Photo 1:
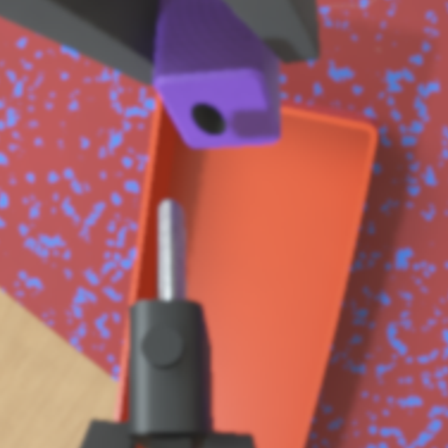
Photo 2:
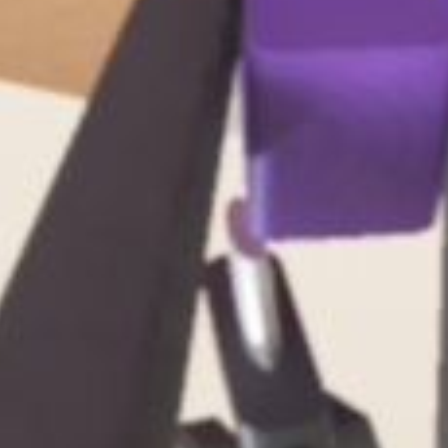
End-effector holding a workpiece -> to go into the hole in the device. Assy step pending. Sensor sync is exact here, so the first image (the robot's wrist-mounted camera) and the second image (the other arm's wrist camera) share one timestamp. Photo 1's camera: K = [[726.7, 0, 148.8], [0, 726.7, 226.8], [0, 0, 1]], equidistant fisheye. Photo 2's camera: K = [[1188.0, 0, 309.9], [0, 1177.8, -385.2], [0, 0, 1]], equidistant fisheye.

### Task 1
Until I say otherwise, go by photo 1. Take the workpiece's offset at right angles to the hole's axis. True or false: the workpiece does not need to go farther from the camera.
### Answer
True
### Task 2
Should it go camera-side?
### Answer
Yes.
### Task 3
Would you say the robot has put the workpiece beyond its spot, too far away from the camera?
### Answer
Yes
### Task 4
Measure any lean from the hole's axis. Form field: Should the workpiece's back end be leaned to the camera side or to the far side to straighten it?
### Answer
The back end should be leaned 6° to the far side.
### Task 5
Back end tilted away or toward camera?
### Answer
toward
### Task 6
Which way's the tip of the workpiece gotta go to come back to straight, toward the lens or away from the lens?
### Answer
Toward
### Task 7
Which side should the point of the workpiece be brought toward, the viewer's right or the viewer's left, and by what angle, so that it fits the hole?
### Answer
The viewer's right, 4°
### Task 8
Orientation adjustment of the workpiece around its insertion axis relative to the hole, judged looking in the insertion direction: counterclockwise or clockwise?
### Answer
counterclockwise
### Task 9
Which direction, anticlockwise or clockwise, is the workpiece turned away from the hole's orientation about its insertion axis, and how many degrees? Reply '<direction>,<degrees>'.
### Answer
clockwise,9
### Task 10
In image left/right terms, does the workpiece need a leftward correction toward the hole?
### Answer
No
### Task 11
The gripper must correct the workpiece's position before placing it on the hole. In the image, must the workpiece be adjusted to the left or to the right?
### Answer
To the right
